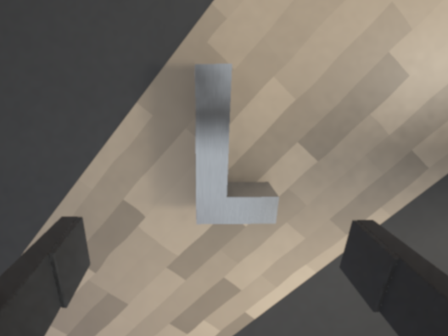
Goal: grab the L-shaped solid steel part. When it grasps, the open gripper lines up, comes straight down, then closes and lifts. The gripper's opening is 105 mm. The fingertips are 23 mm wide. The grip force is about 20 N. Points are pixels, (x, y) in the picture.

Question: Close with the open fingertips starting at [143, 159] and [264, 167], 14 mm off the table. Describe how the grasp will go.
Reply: It's held firmly, and lifts cleanly.
